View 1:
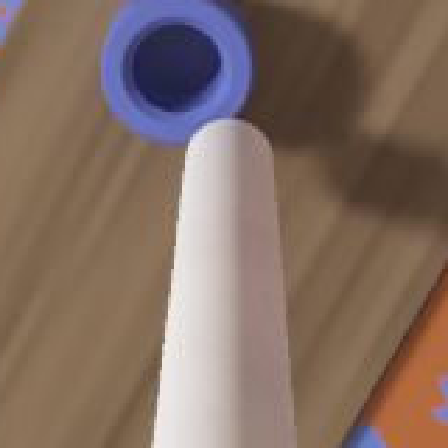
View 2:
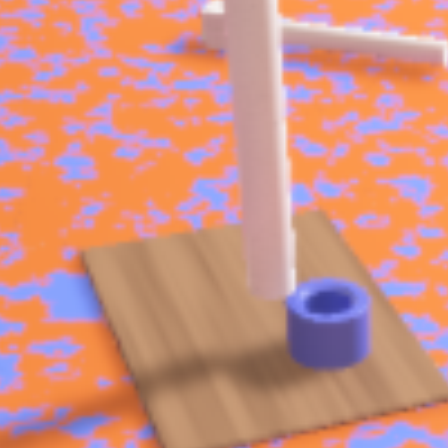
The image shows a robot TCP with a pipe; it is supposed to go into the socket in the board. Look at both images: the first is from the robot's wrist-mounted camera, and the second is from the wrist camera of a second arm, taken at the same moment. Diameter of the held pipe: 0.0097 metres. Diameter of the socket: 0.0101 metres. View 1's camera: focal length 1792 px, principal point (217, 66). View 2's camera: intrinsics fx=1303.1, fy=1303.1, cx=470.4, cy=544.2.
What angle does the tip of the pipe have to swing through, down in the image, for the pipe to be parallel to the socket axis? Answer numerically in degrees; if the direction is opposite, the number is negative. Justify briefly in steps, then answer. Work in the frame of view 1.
Tip at (229, 161)
50 mm back along its center line: (227, 309)
If it were straight, that would be at (227, 309)
The difference has a component of 0.0 px down in the image
At about 11.41 px/mm, that's 0.0 / 11.41 = 0.0 mm
Its tail end leans asin(0.0 / 50) = 0° that way
Final answer: 0
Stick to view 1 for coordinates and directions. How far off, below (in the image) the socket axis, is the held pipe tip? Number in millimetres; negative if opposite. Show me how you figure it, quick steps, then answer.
Tip at (229, 161), socket at (177, 70)
Gap along the axis ≈ 1.4 mm
Pushed straight in, it lands at (229, 158)
Its miss has a component of 87.6 px down in the image
Scale that way ≈ 8.77 px/mm
Offset = 87.6 / 8.77 = 10.0 mm
Final answer: 10.0
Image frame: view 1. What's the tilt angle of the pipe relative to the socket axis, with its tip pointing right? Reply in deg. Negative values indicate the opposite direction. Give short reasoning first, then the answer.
Tip at (229, 161)
50 mm back along its center line: (227, 309)
If it were straight, that would be at (227, 309)
The difference has a component of 0.0 px right
At about 11.96 px/mm, that's 0.0 / 11.96 = 0.0 mm
Its tail end leans asin(0.0 / 50) = 0° that way
Final answer: 0
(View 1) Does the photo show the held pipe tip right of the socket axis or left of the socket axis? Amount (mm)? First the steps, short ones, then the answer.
Tip at (229, 161), socket at (177, 70)
Gap along the axis ≈ 1.4 mm
Pushed straight in, it lands at (229, 158)
Its miss has a component of 51.9 px right
Scale that way ≈ 8.99 px/mm
Offset = 51.9 / 8.99 = 5.8 mm
Final answer: right, 5.8 mm
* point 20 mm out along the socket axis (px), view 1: (170, 110)
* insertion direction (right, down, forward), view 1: [0.01, -0.20, 0.98]
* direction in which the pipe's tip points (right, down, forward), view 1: [0.01, -0.20, 0.98]
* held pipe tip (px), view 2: (271, 287)
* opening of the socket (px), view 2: (327, 299)
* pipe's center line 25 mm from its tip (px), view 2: (263, 172)
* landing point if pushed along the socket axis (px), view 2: (272, 293)
